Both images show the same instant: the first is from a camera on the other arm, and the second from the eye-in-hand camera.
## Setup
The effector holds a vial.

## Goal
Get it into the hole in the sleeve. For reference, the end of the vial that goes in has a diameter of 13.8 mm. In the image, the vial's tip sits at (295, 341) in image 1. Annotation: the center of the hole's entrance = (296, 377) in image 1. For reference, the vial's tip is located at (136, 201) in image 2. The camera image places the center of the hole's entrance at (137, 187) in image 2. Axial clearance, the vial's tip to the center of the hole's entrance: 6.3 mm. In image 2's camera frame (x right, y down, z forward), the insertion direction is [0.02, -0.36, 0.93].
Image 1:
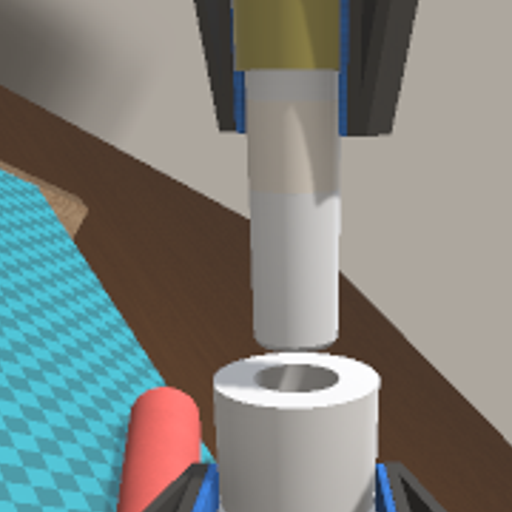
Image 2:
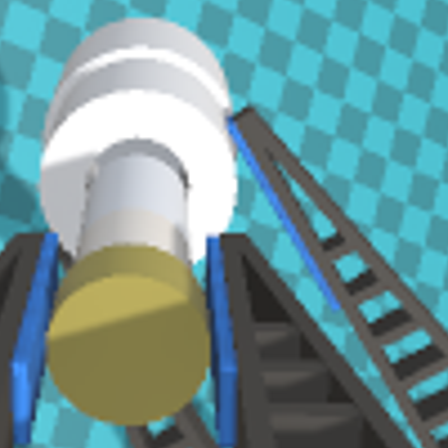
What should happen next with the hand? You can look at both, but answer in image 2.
It's lined up and straight, so slide it straight in.
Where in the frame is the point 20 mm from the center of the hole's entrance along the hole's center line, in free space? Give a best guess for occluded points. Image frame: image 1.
(295, 256)
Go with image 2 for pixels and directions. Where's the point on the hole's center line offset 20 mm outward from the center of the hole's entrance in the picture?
(134, 235)
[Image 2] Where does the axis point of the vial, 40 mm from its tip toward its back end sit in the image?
(130, 317)
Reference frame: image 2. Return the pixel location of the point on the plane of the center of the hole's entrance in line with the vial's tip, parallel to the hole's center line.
(137, 187)
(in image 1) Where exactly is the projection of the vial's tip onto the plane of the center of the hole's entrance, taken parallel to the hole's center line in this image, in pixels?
(296, 377)
